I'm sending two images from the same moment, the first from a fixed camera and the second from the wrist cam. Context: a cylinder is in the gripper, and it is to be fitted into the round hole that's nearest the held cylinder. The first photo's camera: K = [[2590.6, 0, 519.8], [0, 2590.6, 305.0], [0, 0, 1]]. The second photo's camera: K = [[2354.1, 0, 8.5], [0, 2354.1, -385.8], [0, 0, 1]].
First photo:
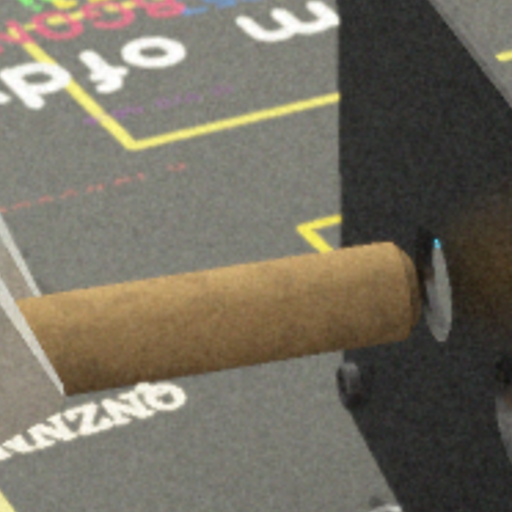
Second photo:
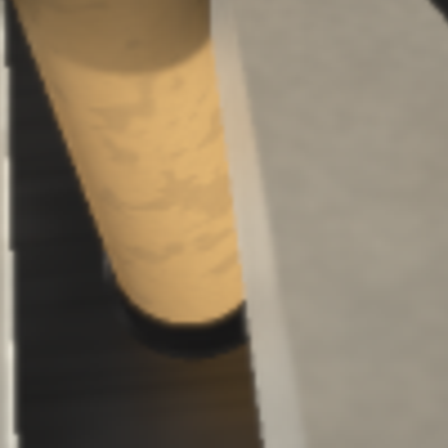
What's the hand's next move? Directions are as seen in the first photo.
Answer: It's lined up and straight, so guide it straight in.
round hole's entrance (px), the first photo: x=432, y=283
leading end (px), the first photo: x=410, y=288
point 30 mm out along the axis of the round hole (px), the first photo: x=103, y=336
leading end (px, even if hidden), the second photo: x=190, y=253
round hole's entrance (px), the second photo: x=193, y=268
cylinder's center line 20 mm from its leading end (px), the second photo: x=150, y=116
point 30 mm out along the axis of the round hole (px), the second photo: x=129, y=58
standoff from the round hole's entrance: 0.0021 m
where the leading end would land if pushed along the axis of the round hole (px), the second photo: x=194, y=265
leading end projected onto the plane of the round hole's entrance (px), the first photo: x=432, y=285
